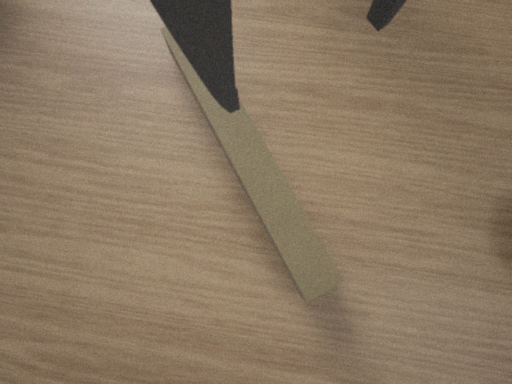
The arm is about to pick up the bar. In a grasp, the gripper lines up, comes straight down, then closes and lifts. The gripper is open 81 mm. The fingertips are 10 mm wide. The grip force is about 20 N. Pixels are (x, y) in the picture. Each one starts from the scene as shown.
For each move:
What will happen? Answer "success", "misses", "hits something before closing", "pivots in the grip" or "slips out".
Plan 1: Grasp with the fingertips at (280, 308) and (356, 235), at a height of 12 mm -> pivots in the grip
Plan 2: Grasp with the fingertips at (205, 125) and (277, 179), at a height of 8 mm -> hits something before closing
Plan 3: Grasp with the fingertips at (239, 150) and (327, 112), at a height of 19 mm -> hits something before closing
